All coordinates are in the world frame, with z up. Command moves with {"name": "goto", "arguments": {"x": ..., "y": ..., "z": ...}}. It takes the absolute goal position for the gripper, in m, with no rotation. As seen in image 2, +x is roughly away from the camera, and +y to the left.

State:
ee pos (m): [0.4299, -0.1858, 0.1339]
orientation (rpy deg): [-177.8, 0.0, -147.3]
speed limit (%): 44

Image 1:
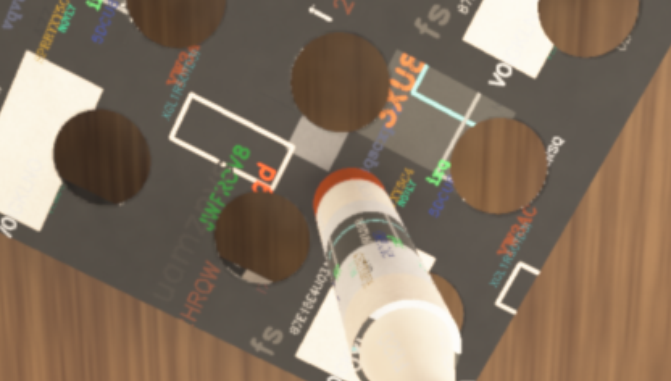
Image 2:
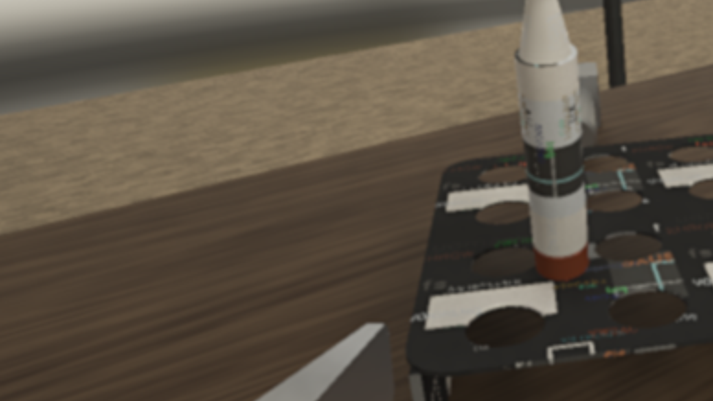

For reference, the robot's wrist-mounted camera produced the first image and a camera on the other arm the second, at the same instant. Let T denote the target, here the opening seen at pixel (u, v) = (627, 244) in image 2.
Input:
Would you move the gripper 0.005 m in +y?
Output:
{"name": "goto", "arguments": {"x": 0.4299, "y": -0.1808, "z": 0.1339}}
